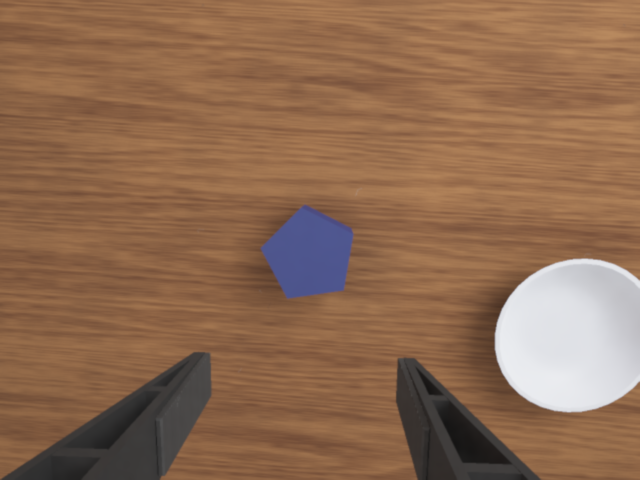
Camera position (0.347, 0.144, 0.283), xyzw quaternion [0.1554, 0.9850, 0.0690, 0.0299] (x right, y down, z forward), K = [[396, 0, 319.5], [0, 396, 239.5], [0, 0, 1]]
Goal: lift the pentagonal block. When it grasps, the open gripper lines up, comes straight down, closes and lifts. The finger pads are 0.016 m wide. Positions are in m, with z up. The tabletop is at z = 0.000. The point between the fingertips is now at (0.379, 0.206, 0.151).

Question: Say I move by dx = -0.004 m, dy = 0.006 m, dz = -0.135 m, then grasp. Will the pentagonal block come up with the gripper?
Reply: No

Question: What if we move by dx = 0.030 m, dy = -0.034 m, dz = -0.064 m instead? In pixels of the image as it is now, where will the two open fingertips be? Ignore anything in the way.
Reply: (174, 271) and (302, 273)

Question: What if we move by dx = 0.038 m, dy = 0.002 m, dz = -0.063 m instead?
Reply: (182, 339) and (308, 342)

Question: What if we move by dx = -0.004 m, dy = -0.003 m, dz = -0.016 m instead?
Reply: (230, 346) and (397, 350)

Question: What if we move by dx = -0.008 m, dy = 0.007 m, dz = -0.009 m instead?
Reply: (243, 373) and (417, 378)

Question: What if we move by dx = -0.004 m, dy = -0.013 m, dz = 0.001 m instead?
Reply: (208, 339) and (397, 344)

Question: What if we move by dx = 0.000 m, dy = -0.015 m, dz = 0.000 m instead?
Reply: (196, 335) and (384, 340)
